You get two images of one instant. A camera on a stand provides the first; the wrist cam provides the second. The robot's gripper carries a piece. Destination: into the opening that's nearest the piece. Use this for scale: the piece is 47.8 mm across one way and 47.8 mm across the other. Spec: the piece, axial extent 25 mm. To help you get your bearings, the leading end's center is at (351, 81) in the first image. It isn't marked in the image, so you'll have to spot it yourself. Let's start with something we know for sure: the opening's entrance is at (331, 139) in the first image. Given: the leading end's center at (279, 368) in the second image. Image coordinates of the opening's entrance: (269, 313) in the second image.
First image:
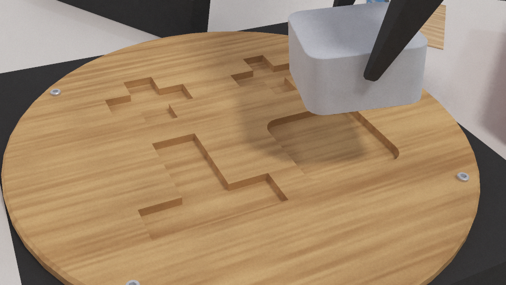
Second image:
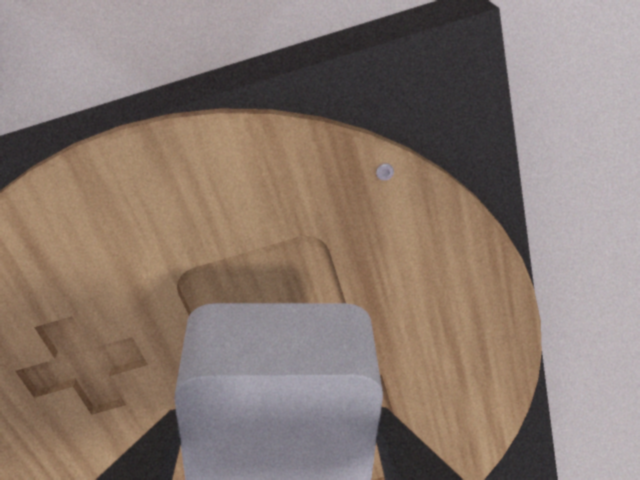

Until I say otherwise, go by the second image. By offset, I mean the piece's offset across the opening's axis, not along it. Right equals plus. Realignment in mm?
-1.7 mm

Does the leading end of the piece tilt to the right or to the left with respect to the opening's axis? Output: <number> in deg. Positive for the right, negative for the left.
3

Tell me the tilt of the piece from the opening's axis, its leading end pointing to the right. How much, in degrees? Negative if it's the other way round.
3

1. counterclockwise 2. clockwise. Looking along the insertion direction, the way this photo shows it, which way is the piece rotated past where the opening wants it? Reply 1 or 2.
2

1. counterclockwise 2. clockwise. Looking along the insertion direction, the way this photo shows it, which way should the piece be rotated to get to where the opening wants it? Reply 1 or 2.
1

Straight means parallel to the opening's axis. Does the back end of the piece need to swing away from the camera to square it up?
No

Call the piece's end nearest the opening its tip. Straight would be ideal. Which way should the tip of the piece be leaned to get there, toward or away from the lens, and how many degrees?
Away from the lens, 5°

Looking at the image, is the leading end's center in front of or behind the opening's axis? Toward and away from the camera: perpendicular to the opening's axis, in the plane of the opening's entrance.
in front

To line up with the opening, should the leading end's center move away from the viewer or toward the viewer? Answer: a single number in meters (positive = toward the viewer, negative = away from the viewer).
-0.0045
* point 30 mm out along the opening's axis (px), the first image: (340, 83)
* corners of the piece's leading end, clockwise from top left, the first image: (286, 63), (387, 51), (426, 102), (309, 117)
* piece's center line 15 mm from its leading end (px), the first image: (353, 49)
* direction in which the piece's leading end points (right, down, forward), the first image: [0.06, 0.82, 0.57]
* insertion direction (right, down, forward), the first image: [-0.04, 0.80, 0.60]
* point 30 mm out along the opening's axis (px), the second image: (274, 377)
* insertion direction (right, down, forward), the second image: [-0.11, -0.50, 0.86]
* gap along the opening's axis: 0.0313 m
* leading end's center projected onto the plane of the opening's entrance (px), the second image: (274, 301)
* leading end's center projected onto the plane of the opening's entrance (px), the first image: (342, 140)

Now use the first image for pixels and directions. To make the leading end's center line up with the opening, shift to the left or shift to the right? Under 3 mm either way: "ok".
left

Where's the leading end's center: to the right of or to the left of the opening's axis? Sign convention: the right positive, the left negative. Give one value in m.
0.0049
